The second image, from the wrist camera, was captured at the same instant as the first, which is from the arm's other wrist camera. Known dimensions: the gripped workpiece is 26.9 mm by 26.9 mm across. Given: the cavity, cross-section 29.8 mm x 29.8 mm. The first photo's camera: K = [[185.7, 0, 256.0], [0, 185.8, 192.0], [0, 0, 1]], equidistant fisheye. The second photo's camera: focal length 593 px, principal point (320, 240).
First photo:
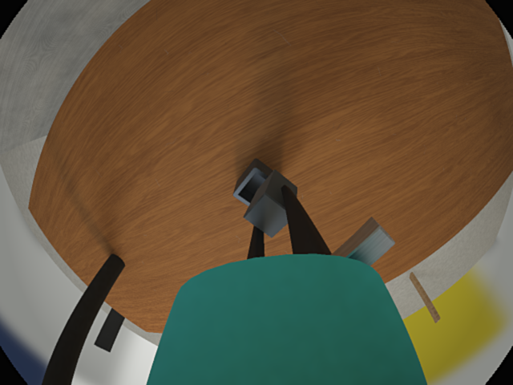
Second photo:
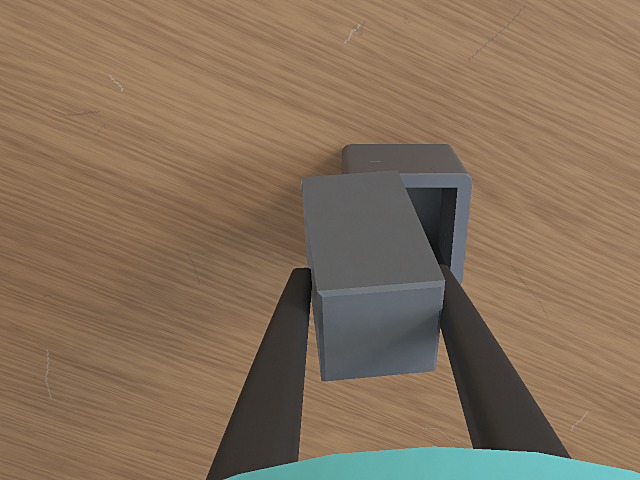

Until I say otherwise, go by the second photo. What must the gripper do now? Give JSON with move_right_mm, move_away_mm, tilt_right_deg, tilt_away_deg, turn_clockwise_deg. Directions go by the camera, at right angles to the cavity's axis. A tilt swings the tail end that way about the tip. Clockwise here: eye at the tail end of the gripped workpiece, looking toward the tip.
{"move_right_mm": 15.3, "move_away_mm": 12.0, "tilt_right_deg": -5, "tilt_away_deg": -11, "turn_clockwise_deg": 2}
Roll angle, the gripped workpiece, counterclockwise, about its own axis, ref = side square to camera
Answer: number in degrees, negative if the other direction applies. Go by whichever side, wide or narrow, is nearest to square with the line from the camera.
-12
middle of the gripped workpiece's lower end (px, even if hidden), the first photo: (277, 187)
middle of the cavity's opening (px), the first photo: (258, 192)
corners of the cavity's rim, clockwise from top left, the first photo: (255, 172), (279, 190), (261, 210), (237, 194)
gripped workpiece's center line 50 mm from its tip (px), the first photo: (268, 216)
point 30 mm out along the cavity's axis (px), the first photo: (258, 207)
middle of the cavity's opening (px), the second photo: (404, 233)
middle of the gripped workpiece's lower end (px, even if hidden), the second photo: (349, 213)
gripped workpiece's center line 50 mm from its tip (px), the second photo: (379, 330)
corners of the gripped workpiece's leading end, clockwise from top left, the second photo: (304, 178), (393, 171), (390, 245), (308, 251)
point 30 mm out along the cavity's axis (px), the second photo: (416, 279)
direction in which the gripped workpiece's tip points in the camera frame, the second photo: [-0.09, -0.56, 0.83]
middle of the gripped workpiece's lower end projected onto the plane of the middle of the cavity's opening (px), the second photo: (349, 205)
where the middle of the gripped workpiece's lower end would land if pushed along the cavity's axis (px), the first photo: (276, 185)
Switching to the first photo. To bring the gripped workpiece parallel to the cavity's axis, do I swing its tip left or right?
left
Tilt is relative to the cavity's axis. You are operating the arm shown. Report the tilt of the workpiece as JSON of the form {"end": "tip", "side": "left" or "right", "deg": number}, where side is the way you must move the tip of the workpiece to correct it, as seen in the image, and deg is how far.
{"end": "tip", "side": "left", "deg": 12}
